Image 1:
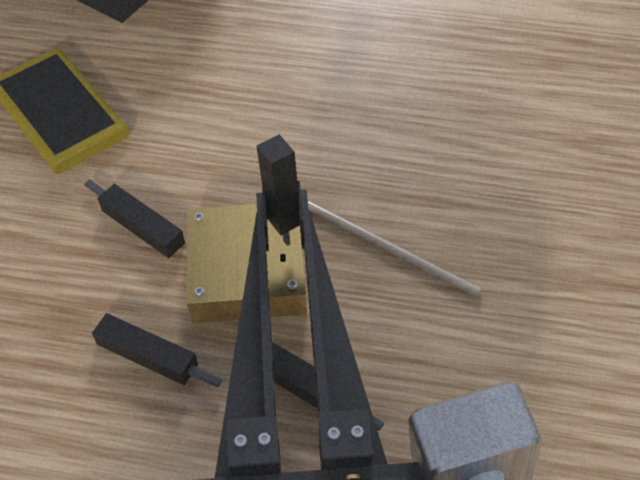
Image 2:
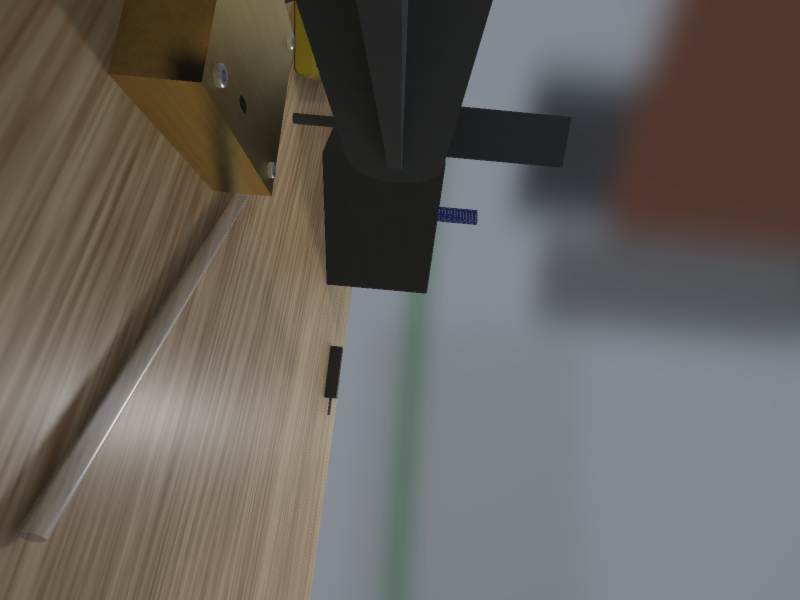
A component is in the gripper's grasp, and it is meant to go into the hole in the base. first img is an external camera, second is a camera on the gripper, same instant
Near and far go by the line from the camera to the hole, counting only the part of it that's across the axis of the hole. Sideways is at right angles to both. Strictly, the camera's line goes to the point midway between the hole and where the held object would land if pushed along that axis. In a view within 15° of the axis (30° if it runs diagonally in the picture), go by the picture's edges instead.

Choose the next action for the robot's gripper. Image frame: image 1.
Swing the component's back end 2° closer to the camera, pivoting on its leading end. Turn it 28° clockwise, as seen from its back end. Move the component 2.4 mm left. Then push it straight in.
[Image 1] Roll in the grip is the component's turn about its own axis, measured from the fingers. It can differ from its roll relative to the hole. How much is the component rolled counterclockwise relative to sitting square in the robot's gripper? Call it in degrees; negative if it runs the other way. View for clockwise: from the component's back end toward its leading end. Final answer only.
28
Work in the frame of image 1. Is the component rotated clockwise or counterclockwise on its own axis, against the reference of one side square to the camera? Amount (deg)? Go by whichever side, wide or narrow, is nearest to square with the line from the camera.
Unclear from this view: somewhere between 0° and 30° counterclockwise. I'd look again from closer, or from another side.
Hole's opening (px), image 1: (282, 257)
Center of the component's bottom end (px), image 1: (286, 242)
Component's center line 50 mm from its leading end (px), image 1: (277, 166)
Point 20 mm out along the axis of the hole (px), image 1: (280, 231)
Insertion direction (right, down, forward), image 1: [0.02, 0.58, 0.81]
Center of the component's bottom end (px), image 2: (294, 118)
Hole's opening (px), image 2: (243, 104)
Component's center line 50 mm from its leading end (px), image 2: (513, 138)
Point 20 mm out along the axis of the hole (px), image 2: (331, 112)
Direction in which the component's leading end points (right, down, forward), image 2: [-1.00, -0.08, -0.05]
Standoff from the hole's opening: 11.9 mm
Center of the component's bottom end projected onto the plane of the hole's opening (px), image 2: (241, 113)
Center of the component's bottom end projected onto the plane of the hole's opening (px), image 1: (288, 257)
